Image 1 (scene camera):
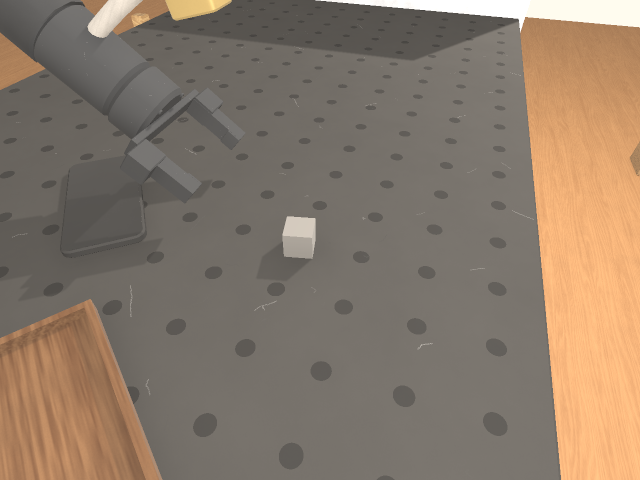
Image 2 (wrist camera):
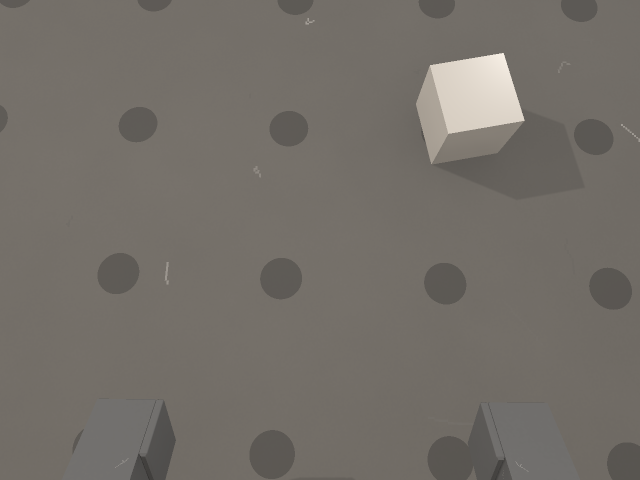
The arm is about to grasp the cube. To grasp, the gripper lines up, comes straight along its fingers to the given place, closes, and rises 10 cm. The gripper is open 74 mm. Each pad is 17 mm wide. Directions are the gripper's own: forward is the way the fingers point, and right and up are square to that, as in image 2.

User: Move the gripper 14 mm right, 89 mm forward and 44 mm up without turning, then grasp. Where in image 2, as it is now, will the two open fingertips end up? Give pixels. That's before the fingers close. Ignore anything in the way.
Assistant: [256, 109] and [475, 110]

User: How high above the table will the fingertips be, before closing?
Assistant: 11 mm

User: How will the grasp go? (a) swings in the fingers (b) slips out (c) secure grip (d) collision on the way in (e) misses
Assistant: d

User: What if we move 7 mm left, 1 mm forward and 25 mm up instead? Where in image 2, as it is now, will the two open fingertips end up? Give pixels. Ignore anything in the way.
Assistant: [121, 344] and [462, 346]

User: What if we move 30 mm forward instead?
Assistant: [196, 330] and [448, 332]

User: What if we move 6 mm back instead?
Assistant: [163, 443] and [479, 446]

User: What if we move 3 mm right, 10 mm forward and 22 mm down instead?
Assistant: [204, 432] and [461, 434]

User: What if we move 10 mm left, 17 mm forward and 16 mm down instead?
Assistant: [161, 401] and [414, 403]
